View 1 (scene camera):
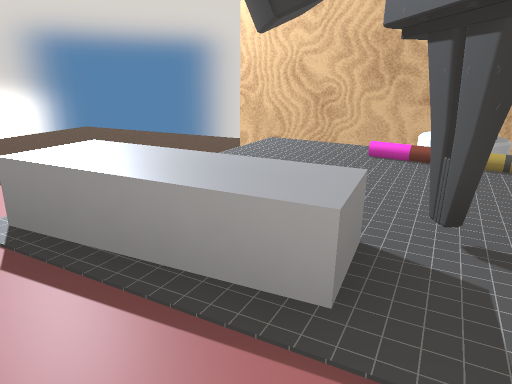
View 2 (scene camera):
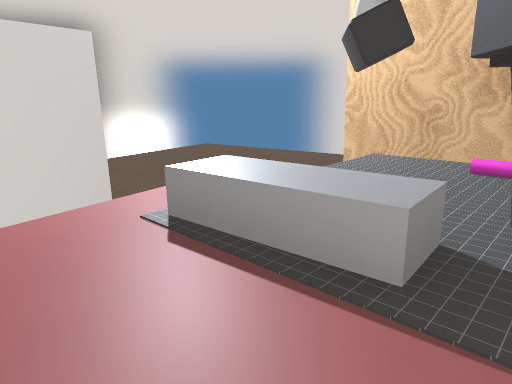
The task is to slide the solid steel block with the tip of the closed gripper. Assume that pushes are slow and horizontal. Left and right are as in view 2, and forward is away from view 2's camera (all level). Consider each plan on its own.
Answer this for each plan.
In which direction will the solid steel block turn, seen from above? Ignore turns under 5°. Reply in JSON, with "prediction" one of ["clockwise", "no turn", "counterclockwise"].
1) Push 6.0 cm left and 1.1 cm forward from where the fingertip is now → {"prediction": "no turn"}
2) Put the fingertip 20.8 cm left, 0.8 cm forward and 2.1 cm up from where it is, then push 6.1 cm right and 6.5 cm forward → {"prediction": "clockwise"}
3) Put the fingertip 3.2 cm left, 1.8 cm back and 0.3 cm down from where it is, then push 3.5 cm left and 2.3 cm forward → {"prediction": "no turn"}
